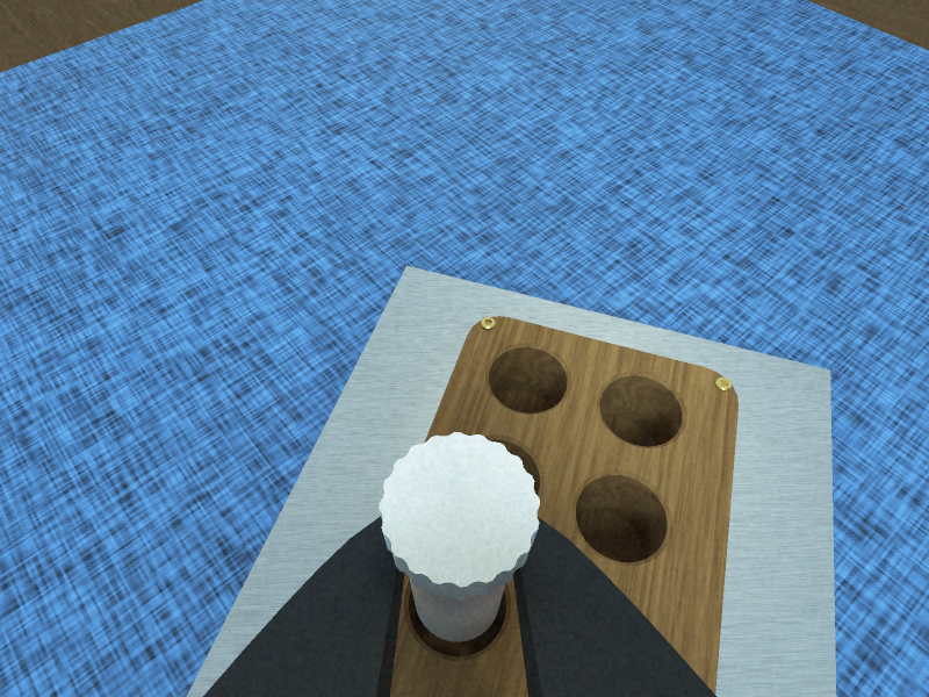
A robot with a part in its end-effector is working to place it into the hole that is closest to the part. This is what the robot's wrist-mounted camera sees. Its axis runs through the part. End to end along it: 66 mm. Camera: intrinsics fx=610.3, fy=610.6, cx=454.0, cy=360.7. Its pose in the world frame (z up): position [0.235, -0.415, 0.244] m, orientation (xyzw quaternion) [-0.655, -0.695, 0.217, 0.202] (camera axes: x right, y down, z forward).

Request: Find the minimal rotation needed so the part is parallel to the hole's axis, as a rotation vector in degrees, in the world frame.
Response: [0, 0, 0]
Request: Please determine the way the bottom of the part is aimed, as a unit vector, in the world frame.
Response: [0.00, -0.01, -1.00]
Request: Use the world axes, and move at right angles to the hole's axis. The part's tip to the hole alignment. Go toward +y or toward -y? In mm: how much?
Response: 0.1 mm +y
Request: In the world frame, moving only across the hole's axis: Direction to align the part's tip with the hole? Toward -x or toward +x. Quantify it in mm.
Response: 1.3 mm +x
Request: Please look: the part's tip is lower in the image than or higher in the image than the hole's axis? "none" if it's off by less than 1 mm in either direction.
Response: Higher
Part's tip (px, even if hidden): (457, 596)
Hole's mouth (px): (457, 602)
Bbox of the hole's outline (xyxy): [408, 553, 506, 655]
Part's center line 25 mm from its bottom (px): (458, 569)
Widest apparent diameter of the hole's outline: 103 px
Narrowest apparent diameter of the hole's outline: 98 px
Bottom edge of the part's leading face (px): (457, 637)
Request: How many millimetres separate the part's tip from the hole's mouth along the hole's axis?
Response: Hard to tell when looking along the axis: about 0 to 15 mm. A side view would settle it.
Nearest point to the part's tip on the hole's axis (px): (457, 601)
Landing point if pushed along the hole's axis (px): (457, 596)
